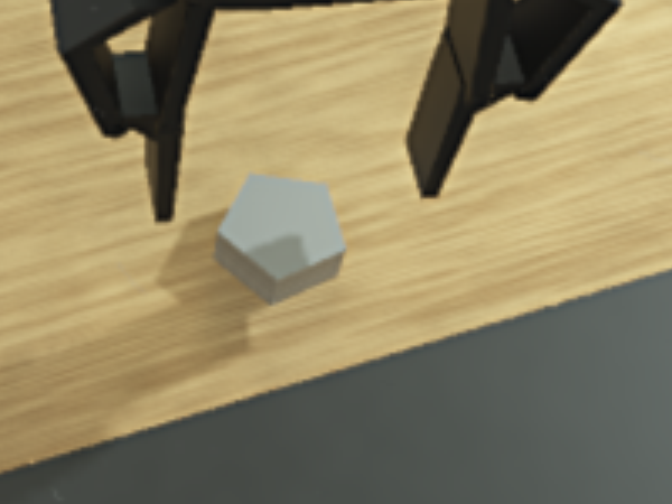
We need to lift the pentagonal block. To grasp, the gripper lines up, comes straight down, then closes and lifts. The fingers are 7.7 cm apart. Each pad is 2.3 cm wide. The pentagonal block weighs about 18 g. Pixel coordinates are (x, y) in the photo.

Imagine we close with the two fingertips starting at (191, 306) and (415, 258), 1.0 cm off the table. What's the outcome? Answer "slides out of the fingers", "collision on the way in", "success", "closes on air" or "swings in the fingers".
success
